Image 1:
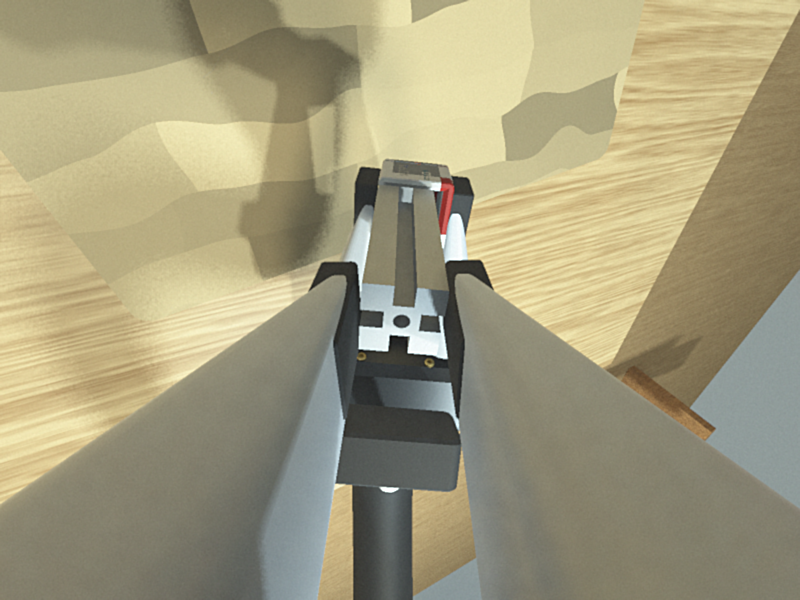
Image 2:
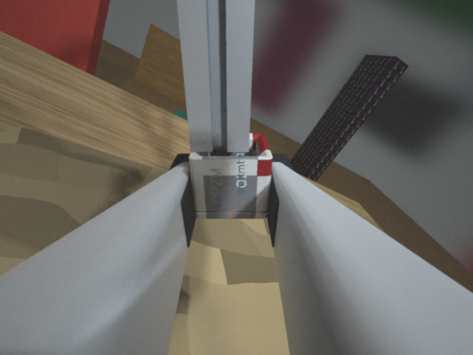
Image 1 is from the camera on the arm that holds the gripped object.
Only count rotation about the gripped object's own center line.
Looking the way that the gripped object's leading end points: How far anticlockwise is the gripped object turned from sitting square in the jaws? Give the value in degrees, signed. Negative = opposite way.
-7
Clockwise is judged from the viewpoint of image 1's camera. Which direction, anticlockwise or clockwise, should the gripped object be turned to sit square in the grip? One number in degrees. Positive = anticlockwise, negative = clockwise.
7
